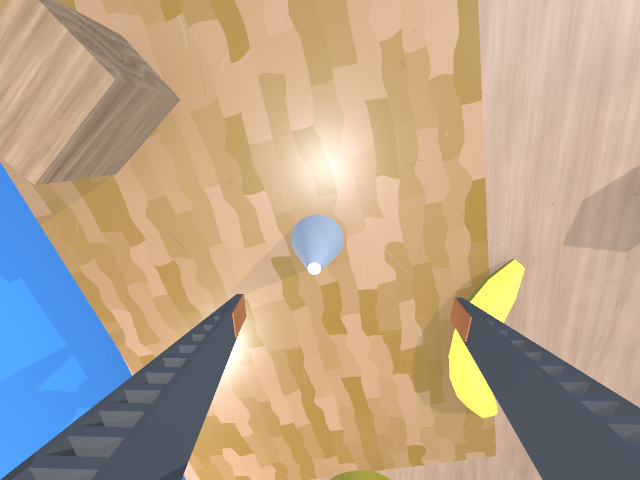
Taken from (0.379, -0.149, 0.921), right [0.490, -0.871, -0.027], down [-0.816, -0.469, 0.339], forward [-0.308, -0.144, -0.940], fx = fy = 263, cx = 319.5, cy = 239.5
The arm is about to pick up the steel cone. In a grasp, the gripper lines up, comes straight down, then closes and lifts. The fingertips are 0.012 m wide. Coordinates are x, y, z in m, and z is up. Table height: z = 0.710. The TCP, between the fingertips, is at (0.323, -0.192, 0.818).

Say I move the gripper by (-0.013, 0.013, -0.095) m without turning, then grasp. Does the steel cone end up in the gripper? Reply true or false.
true

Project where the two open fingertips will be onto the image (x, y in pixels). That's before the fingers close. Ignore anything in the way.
(258, 243) and (376, 244)
